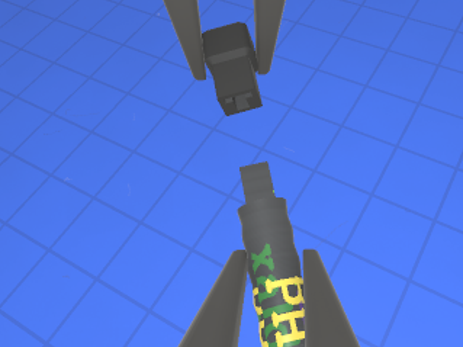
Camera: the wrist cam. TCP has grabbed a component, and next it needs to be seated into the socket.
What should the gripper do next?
Turn the component 8° anticlockwise, as seen from its back end. Then slide it straight in.

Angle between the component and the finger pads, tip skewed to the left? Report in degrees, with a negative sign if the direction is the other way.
12

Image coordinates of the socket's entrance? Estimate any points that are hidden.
[240, 102]

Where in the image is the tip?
[254, 169]

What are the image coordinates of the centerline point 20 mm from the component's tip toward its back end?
[269, 243]

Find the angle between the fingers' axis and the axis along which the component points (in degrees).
44

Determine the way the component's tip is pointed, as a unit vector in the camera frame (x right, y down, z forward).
[-0.22, -0.84, 0.50]

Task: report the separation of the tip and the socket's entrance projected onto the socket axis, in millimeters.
21.0

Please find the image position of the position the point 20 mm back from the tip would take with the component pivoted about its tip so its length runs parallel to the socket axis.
[269, 243]

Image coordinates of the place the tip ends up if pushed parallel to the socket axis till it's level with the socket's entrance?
[240, 102]

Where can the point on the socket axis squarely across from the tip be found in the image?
[254, 169]

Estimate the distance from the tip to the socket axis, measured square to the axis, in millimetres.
0.1
